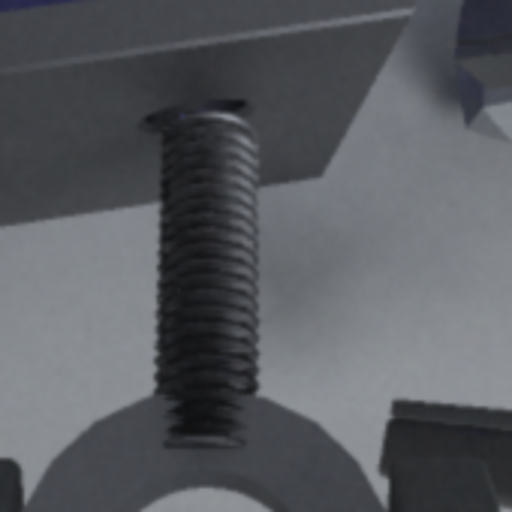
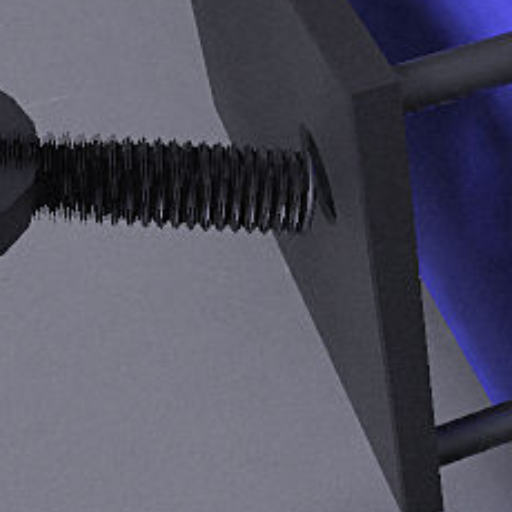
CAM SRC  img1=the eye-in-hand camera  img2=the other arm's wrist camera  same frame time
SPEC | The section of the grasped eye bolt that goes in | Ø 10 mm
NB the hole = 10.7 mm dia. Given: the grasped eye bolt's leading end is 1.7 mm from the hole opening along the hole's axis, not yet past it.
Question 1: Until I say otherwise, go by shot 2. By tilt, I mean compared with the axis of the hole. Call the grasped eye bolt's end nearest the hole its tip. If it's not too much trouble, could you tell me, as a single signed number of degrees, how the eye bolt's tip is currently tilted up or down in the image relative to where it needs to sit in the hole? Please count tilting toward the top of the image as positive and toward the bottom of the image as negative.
-20°

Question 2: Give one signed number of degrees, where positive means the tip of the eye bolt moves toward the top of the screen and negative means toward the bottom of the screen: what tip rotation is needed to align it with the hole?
20

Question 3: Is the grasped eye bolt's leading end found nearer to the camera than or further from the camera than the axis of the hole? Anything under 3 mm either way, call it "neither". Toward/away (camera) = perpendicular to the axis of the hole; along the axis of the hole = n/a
neither

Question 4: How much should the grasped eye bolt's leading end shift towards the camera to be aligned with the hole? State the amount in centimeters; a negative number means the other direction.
-0.01

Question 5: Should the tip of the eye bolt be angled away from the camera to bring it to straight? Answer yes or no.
no

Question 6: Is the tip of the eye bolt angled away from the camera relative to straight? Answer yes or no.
yes
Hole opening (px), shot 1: [196, 117]
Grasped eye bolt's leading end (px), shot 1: [209, 134]
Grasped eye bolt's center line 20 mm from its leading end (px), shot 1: [207, 315]
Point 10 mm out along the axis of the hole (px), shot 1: [212, 213]
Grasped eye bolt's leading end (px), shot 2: [307, 192]
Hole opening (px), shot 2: [317, 175]
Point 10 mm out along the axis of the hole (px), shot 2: [230, 201]
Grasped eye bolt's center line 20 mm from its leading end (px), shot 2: [122, 181]
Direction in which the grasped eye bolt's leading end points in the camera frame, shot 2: [0.95, 0.05, 0.30]
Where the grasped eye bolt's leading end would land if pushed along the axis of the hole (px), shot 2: [321, 188]
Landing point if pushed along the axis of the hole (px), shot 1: [207, 118]
